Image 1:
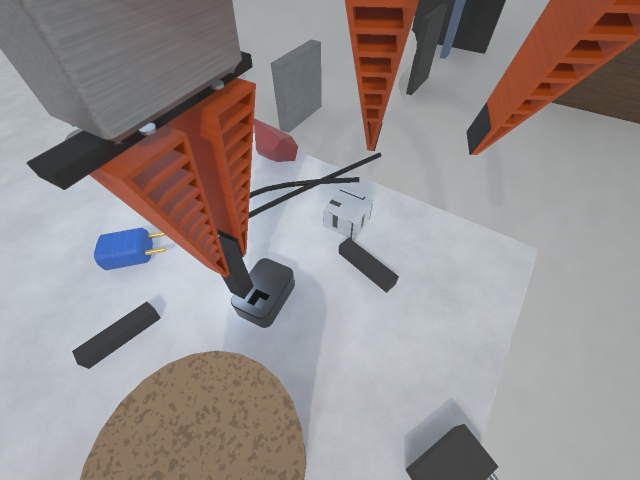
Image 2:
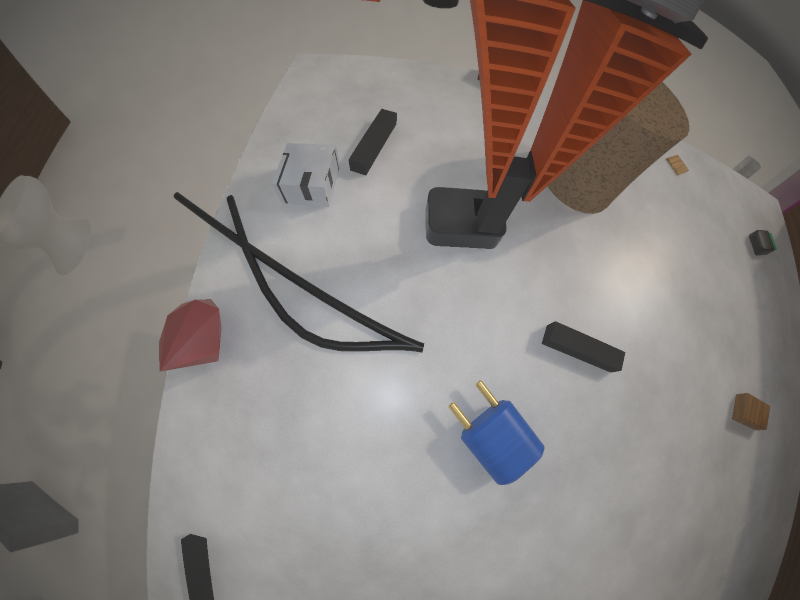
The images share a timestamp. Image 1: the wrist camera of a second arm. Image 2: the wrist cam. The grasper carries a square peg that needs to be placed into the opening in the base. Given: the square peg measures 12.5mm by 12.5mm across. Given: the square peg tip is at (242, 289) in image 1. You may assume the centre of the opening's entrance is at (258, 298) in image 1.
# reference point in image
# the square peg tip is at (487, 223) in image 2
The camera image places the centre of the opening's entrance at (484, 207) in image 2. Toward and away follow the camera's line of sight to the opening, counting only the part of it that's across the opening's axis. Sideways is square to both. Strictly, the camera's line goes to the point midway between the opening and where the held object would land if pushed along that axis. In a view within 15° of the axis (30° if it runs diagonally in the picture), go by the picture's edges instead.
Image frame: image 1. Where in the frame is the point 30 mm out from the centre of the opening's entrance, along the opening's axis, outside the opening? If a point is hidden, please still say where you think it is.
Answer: (250, 279)
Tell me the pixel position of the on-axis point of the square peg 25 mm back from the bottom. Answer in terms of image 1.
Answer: (234, 272)
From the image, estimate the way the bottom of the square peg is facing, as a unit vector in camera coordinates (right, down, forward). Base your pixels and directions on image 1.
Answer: [0.03, 0.60, 0.80]
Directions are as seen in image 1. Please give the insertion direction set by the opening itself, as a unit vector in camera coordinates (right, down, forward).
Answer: [0.03, 0.60, 0.80]
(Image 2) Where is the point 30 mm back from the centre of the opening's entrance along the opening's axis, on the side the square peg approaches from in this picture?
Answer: (496, 179)
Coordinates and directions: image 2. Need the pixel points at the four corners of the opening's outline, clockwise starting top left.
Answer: (473, 198), (493, 199), (494, 217), (475, 215)
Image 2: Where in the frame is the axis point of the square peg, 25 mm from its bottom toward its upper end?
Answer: (499, 201)
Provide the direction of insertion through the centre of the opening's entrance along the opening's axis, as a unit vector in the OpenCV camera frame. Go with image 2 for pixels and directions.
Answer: [0.00, 0.28, 0.96]
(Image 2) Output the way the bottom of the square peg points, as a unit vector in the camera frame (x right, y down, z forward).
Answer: [0.00, 0.28, 0.96]
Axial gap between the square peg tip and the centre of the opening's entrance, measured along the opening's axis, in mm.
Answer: 4 mm
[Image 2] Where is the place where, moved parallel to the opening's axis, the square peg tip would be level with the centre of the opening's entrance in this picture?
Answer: (486, 226)
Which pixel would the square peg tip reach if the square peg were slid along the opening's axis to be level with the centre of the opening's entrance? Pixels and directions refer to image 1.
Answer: (243, 292)
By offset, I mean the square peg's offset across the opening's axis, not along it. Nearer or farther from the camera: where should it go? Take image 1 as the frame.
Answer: nearer
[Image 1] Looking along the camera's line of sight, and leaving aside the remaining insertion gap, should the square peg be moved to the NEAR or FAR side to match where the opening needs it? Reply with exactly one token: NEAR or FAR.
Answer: NEAR
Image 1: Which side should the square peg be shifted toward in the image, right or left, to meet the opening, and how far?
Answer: Right, 8 mm
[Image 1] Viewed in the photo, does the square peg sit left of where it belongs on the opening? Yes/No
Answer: Yes
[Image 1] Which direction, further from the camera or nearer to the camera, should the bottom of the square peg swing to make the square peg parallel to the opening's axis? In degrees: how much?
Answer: 0°
